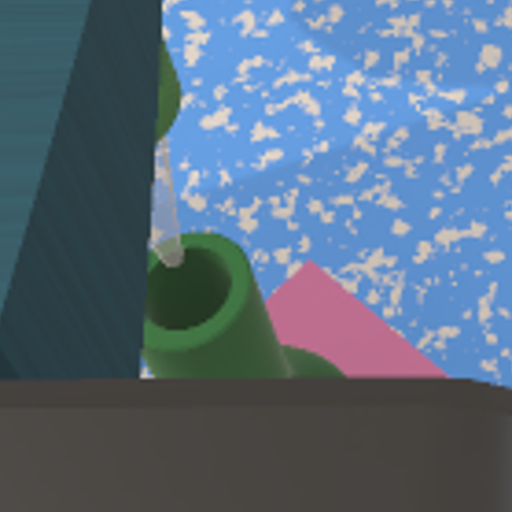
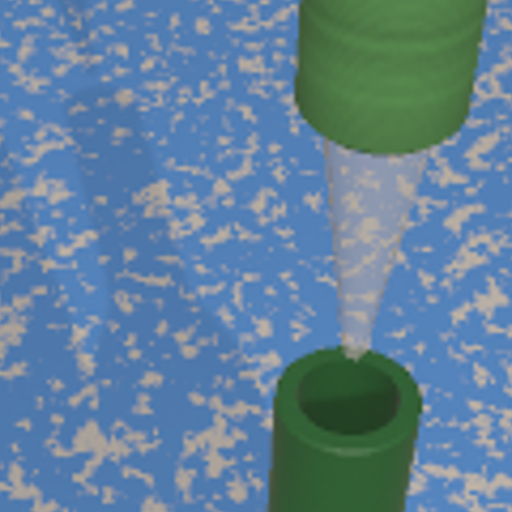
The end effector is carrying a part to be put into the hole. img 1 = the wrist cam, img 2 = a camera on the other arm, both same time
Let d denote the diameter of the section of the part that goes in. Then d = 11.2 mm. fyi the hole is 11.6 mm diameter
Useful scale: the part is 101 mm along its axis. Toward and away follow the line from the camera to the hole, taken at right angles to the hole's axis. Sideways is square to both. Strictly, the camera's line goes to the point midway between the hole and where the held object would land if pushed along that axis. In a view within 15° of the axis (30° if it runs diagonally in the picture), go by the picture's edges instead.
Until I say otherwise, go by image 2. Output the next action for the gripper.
It's lined up and straight, so push it straight in.
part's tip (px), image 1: (173, 259)
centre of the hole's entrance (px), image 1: (186, 287)
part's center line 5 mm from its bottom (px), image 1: (164, 238)
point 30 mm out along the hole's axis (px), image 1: (127, 156)
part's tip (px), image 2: (353, 352)
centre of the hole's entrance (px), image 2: (348, 396)
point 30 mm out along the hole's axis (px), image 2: (374, 179)
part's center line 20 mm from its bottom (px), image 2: (370, 204)
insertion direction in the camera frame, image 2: [-0.03, 0.59, 0.81]
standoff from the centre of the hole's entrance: 7 mm
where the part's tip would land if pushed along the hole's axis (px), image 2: (348, 396)
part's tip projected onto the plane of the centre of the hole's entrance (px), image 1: (186, 287)
